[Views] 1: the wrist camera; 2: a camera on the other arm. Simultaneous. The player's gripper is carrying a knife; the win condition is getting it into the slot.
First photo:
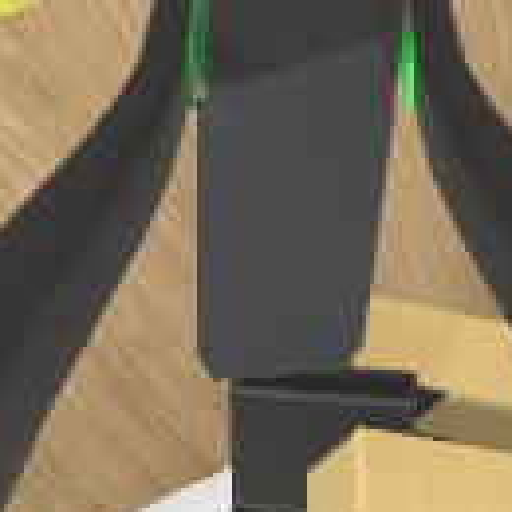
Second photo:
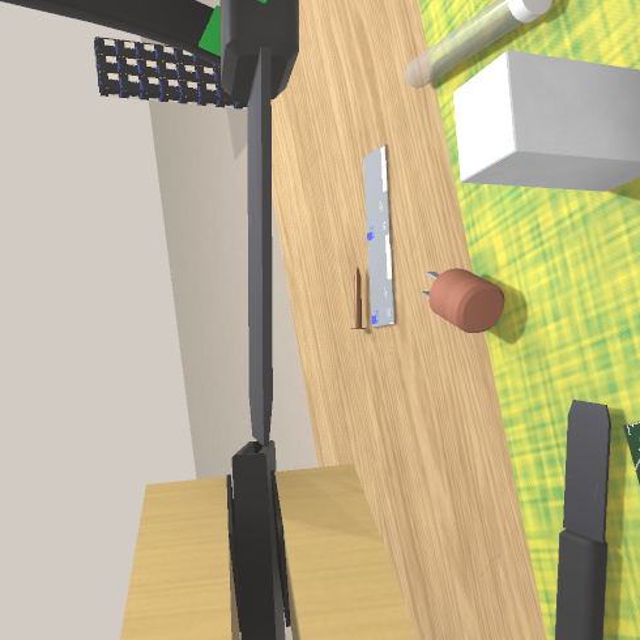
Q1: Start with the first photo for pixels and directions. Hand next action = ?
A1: Tilt the knife's tail end 3° closer to the camera, pivoting on its tip. Turn it 10° clockwise, as seen from its tail end. Move the knife 7 mm right. Then push it straight in.
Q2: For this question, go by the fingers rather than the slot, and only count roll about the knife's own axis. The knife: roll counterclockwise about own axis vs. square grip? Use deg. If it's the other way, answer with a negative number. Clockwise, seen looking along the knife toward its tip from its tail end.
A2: 7
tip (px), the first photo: (278, 373)
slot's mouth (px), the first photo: (324, 380)
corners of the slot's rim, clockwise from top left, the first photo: (240, 364), (410, 378), (410, 396), (238, 382)
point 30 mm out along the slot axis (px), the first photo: (330, 278)
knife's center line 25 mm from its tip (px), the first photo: (284, 281)
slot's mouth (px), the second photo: (255, 446)
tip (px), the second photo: (259, 440)
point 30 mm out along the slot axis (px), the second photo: (246, 274)
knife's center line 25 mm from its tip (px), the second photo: (259, 304)
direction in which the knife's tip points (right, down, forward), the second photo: [0.00, 1.00, 0.02]
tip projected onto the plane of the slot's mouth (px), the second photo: (260, 443)
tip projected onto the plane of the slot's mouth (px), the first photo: (278, 375)
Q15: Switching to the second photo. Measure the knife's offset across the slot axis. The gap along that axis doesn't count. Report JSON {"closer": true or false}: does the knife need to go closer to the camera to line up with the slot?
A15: {"closer": true}
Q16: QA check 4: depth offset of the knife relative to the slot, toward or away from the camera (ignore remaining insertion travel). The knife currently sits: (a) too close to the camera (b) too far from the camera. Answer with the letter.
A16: b
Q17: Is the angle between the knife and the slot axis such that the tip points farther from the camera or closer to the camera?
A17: farther
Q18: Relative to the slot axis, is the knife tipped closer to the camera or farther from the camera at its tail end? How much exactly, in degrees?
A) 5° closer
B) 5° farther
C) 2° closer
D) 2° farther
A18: C
